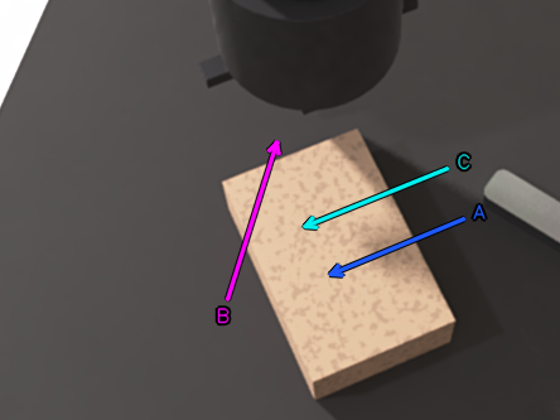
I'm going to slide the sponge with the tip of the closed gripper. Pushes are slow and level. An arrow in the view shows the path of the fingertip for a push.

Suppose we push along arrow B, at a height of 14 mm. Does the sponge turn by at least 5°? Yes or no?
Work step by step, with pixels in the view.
The push goes from [227, 299] to [276, 142].
In the view, it goes mostly up.
The center of mass is at [336, 262].
The push's line passes left of the center of mass.
Pushing up, left of the center of mass, turns it clockwise.
Answer: Yes
